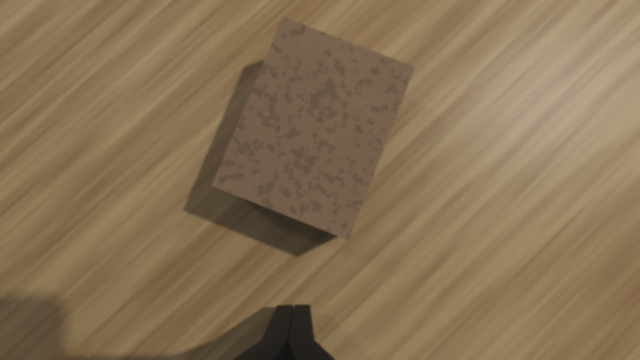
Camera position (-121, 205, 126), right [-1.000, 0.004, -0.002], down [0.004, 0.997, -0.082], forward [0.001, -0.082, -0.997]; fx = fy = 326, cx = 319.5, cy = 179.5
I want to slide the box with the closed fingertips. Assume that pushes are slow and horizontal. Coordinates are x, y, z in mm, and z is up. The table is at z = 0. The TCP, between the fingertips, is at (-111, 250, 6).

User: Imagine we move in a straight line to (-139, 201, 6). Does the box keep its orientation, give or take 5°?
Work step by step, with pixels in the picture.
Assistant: The push goes from (293, 332) to (368, 194).
In the picture, it goes mostly up.
The center of mass is at (315, 133).
The push's line passes right of the center of mass.
Pushing up, right of the center of mass, turns it counterclockwise.
Answer: No.
